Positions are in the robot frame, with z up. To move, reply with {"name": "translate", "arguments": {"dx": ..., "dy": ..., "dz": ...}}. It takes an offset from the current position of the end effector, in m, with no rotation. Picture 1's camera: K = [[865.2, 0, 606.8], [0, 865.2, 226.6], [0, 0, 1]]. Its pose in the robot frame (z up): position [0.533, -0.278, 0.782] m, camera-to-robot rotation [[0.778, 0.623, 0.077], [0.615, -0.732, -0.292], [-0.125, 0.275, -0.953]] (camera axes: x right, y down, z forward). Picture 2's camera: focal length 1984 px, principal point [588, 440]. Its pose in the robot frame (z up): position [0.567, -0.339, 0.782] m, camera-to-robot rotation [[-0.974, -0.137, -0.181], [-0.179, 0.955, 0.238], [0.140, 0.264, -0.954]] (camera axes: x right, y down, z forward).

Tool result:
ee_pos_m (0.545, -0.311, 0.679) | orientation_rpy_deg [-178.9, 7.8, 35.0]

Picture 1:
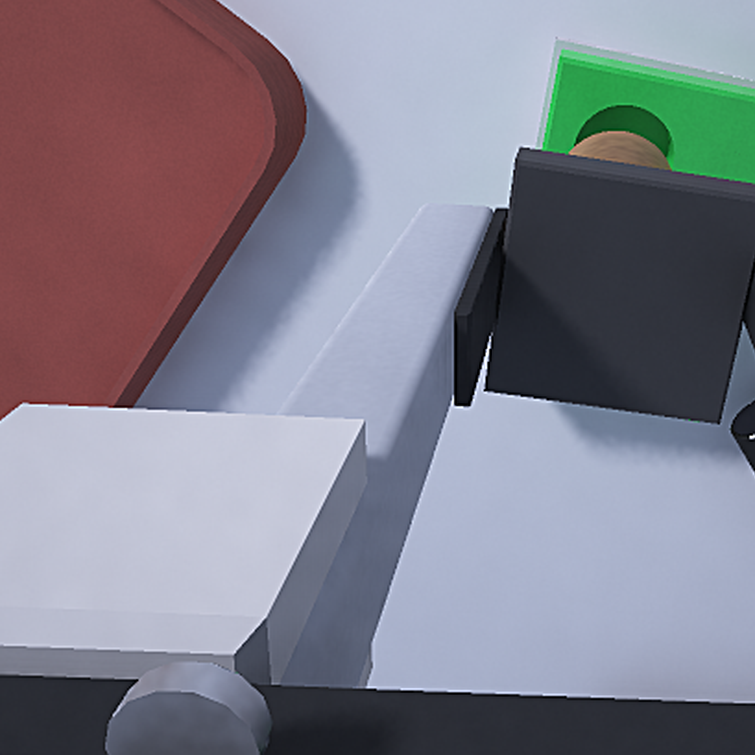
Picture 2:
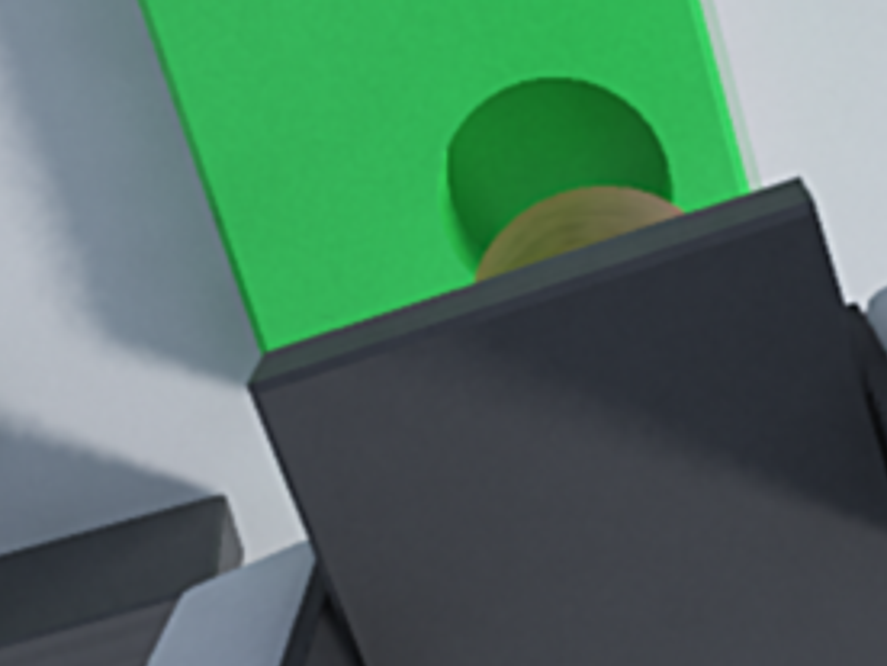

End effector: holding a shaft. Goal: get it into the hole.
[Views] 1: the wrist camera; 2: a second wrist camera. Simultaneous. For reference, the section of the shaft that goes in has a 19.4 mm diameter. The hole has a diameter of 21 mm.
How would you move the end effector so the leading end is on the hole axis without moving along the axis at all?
{"name": "translate", "arguments": {"dx": 0.004, "dy": -0.001, "dz": 0.000}}
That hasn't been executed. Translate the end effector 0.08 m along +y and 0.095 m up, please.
{"name": "translate", "arguments": {"dx": 0.000, "dy": 0.080, "dz": 0.095}}
